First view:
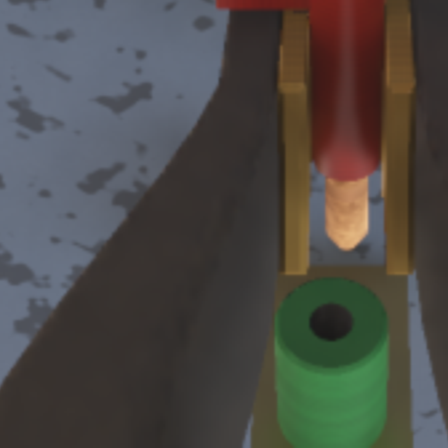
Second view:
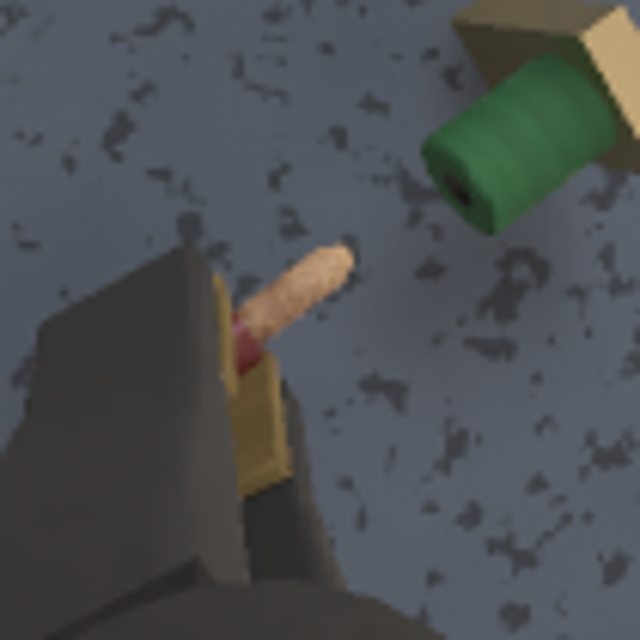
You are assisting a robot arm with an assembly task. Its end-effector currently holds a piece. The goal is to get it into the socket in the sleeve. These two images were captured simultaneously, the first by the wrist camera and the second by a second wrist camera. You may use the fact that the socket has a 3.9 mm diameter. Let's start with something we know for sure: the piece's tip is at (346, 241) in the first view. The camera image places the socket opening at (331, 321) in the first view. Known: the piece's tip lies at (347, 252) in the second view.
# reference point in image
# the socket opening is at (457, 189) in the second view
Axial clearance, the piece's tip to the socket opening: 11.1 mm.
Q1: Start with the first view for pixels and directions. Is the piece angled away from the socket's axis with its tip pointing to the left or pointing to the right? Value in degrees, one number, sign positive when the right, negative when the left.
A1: 0
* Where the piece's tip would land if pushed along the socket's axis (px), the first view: (346, 321)
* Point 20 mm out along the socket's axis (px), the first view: (330, 171)
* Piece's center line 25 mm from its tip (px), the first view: (346, 32)
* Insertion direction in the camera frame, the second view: [0.80, -0.56, 0.22]
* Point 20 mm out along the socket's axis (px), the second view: (272, 328)
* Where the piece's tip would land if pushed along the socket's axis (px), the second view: (449, 176)
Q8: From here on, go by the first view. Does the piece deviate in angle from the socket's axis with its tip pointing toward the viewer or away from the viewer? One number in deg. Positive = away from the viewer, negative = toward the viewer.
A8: 0
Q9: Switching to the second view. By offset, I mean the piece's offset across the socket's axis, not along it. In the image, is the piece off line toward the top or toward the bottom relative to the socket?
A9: Toward the top
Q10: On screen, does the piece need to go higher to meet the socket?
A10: No
